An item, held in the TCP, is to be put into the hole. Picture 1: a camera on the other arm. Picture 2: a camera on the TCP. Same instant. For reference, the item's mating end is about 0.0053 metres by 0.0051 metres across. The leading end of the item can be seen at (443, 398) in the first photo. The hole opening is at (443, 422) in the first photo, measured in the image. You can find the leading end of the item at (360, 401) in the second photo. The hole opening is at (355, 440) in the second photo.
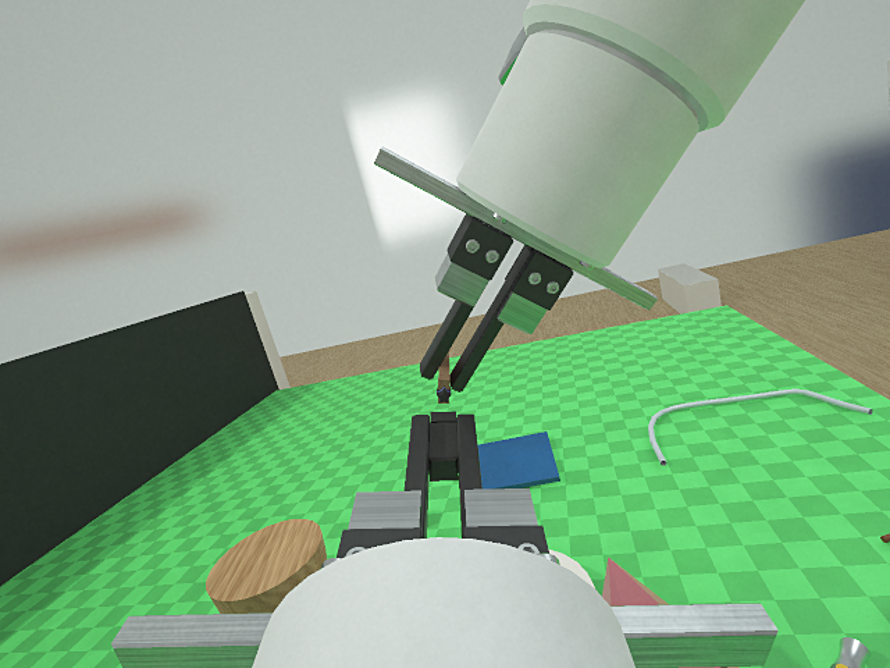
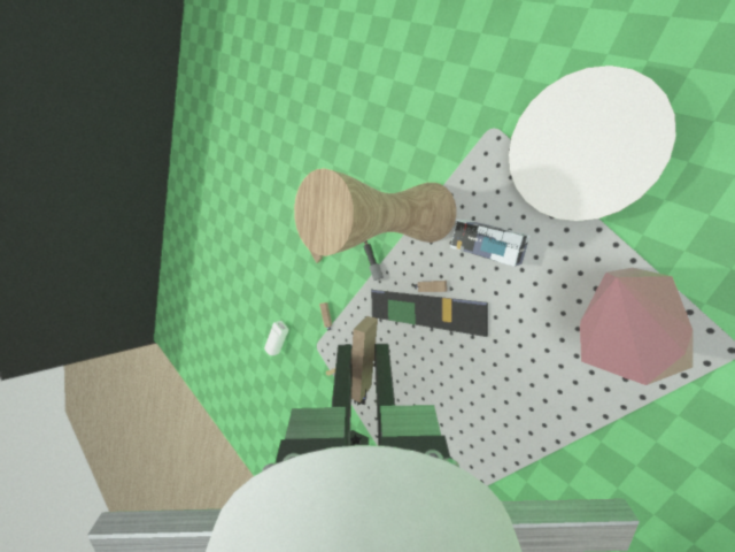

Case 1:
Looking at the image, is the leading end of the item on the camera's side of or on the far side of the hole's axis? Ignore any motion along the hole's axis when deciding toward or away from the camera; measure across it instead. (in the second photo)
Far side

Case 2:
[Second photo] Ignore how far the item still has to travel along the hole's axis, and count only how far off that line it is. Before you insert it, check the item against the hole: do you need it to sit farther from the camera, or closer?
Closer

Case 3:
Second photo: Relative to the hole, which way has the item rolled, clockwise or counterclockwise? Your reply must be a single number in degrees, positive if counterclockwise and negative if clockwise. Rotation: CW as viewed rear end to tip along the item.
+2

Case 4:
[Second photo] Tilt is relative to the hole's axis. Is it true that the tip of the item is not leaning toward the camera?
No

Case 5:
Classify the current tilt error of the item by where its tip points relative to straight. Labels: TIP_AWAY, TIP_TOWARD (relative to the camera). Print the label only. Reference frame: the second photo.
TIP_TOWARD

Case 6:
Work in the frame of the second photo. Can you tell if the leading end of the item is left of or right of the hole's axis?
Right

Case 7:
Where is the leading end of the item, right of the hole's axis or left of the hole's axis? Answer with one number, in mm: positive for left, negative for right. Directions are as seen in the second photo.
-1.2

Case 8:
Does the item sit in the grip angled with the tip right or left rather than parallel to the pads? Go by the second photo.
Left
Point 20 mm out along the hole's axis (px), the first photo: (443, 390)
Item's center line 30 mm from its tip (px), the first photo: (443, 363)
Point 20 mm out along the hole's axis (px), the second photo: (357, 403)
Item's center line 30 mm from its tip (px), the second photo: (364, 338)
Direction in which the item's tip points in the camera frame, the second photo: [-0.06, 0.91, 0.41]
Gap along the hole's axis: 19.0 mm
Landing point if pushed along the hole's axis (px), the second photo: (358, 435)
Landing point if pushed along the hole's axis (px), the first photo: (444, 428)
